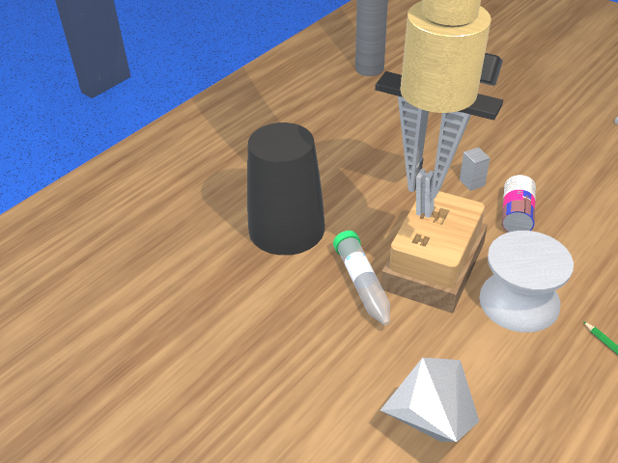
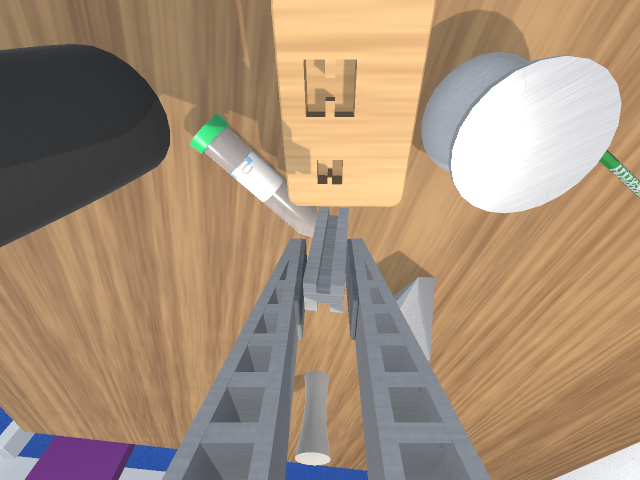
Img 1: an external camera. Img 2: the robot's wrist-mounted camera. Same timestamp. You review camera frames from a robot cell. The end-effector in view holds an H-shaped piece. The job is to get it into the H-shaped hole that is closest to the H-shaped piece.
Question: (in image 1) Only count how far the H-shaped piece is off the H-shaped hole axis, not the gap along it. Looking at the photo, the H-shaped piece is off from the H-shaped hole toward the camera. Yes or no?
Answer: Yes

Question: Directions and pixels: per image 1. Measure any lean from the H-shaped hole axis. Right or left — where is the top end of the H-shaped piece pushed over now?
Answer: It is pushed over to the left.

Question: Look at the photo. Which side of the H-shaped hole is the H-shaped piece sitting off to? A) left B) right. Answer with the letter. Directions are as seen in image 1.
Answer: B

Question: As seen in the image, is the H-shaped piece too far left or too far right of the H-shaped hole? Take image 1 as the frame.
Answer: Too far right

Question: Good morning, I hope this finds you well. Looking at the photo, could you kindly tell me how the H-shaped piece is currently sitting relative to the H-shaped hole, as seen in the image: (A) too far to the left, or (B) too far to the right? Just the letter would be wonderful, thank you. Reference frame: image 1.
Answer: B
